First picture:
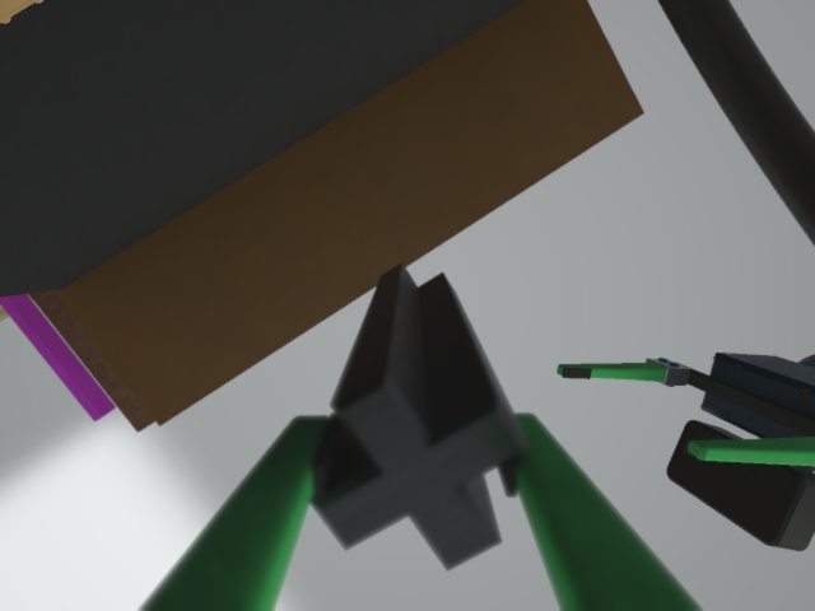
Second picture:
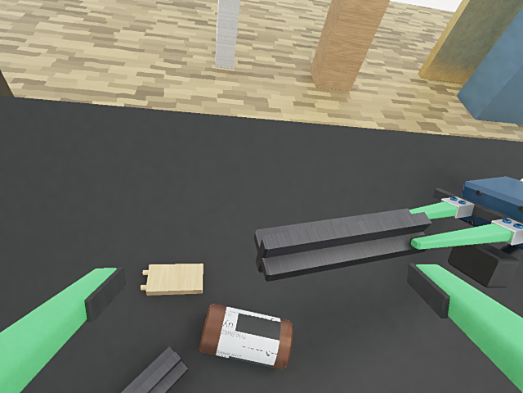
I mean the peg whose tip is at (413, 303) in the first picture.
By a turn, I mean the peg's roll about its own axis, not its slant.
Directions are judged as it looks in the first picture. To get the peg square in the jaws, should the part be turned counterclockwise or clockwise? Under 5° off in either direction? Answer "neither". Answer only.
clockwise
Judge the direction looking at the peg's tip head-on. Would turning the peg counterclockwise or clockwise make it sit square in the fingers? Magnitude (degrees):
counterclockwise, 31°
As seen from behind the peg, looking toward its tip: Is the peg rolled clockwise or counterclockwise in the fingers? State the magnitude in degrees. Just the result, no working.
counterclockwise, 31°
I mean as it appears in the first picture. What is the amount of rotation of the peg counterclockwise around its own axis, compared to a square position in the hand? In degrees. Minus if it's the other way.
31
